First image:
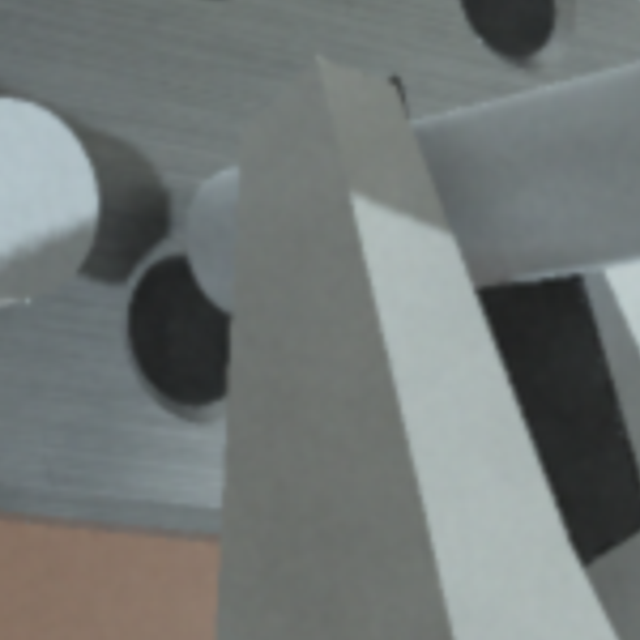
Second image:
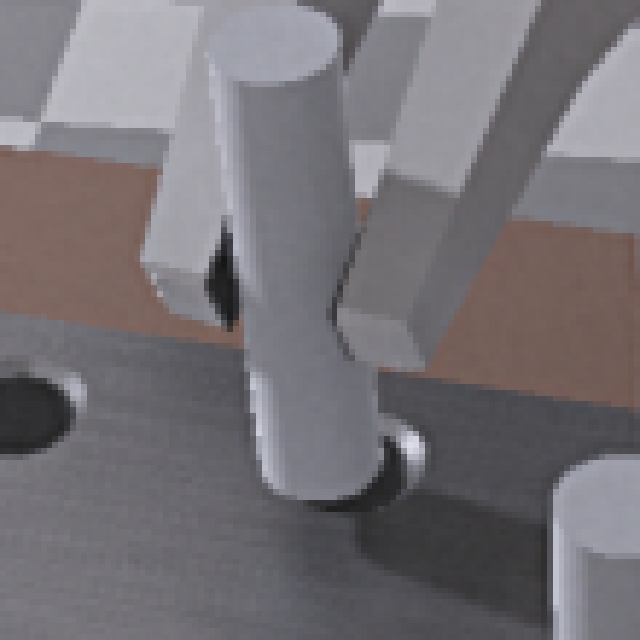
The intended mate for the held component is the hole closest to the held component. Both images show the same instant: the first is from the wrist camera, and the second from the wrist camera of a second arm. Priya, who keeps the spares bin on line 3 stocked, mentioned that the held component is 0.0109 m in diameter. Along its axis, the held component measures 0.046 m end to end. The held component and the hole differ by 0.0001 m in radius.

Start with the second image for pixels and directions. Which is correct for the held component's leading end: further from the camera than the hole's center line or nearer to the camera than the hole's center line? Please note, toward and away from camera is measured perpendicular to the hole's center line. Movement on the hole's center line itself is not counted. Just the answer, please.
Nearer
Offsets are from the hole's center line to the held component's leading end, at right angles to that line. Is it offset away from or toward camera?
Toward
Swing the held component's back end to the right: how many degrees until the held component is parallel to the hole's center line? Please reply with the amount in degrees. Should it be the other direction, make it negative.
1.7
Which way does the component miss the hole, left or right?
left
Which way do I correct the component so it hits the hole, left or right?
right
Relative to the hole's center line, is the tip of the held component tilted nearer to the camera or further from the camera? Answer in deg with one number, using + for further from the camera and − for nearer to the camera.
-0.8
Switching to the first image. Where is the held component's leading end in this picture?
(246, 243)
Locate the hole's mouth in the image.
(199, 327)
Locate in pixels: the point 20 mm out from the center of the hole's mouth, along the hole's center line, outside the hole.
(357, 300)
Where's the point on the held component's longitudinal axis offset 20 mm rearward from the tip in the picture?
(421, 207)
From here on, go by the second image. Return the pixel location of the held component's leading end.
(322, 458)
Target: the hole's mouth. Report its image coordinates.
(349, 460)
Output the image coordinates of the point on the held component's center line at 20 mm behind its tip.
(302, 288)
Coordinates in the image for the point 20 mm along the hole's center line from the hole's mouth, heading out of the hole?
(338, 295)
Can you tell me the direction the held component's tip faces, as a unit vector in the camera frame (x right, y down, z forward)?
[0.11, 0.79, 0.60]
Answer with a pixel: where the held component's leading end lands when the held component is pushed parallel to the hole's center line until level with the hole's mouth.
(325, 501)
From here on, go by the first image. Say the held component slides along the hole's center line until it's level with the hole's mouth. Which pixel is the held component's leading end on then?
(208, 252)
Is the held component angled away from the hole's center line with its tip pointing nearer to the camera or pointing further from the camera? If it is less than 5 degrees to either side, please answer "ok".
ok
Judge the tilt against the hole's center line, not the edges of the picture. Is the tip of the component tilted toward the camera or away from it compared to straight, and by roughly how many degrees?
Toward the camera, 1.7°
